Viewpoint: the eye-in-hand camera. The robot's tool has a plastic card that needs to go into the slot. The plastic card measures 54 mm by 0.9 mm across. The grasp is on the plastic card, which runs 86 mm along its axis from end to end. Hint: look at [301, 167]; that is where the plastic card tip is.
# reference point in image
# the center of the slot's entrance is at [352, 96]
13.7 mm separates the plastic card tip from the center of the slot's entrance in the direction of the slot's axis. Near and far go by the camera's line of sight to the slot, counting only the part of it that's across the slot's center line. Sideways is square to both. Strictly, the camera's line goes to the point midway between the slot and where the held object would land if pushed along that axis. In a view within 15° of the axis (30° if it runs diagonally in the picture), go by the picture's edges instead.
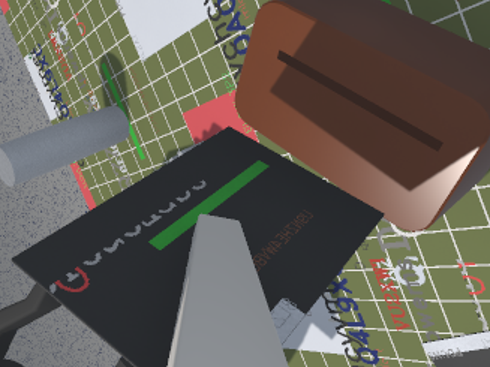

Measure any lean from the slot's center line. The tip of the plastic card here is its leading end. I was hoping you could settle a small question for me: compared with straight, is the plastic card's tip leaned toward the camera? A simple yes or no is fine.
No
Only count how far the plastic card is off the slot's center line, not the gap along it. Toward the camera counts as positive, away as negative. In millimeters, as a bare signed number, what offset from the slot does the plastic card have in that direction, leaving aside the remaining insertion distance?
-18.0
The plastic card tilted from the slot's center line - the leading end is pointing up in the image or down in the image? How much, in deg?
Up, 5.4 deg
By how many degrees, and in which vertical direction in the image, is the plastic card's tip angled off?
5.4° up
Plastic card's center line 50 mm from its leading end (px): [207, 248]
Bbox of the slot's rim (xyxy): [276, 49, 443, 151]
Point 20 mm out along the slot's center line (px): [312, 116]
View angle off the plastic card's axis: 35.6 deg
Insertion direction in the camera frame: [0.73, -0.36, 0.59]
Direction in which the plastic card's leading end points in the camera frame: [0.62, -0.40, 0.68]
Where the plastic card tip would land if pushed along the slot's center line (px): [326, 152]
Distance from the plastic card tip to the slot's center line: 21.2 mm
